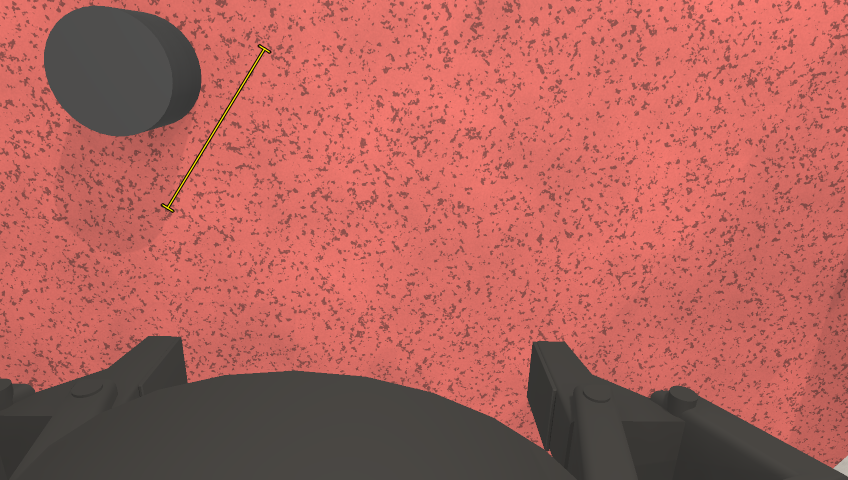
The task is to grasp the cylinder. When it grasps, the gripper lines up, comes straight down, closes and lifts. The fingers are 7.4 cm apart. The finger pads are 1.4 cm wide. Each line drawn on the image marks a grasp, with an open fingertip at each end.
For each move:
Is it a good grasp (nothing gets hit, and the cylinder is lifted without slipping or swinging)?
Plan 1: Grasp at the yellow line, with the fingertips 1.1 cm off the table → No.
